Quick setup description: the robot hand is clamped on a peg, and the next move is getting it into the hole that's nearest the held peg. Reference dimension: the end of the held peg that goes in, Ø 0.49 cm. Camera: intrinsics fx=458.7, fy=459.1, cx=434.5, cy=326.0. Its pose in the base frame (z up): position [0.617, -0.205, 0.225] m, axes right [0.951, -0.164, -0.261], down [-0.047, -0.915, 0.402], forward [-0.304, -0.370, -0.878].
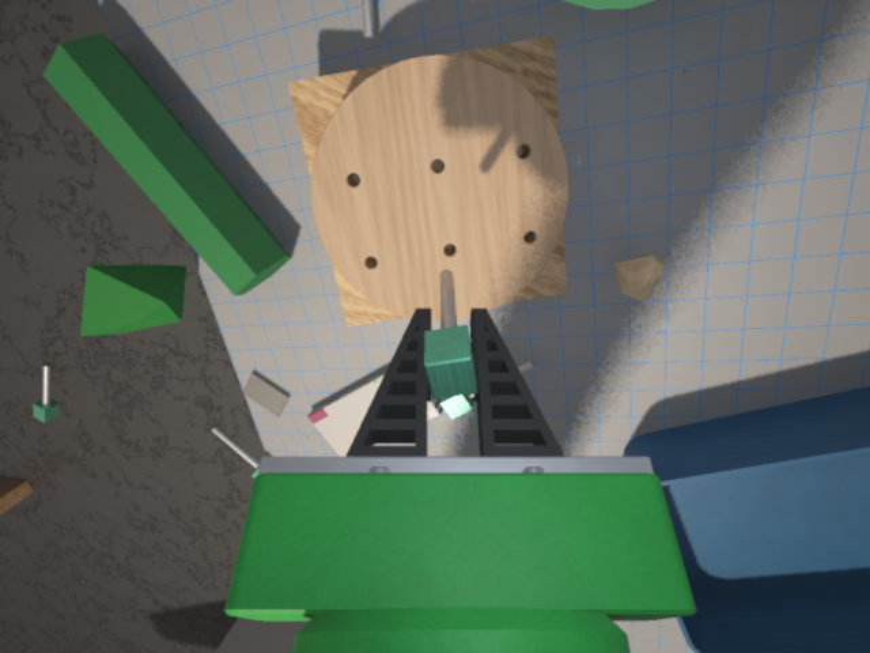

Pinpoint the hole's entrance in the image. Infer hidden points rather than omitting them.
[450, 250]
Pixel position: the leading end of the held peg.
[446, 275]
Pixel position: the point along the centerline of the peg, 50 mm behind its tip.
[450, 360]
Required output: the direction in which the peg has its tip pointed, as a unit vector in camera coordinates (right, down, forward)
[0.00, -0.54, 0.84]
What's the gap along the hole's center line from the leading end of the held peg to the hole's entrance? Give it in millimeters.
Unclear when looking along the axis: roughly 25 to 47 mm. A look from the side would settle it.
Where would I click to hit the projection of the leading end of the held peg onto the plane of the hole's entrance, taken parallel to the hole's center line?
[442, 250]
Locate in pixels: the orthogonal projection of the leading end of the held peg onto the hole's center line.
[455, 275]
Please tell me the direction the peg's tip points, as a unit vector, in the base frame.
[-0.23, 0.18, -0.96]
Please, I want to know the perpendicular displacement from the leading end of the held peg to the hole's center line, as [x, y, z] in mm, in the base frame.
[3.1, -0.5, -0.9]
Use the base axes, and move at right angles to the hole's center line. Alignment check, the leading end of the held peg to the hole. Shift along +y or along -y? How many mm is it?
0 mm
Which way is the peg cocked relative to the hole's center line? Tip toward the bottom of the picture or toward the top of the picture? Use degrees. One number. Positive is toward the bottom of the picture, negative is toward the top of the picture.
-11
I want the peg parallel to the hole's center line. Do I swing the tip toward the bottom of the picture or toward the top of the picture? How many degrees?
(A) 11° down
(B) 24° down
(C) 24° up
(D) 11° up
A
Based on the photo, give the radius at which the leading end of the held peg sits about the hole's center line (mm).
3 mm
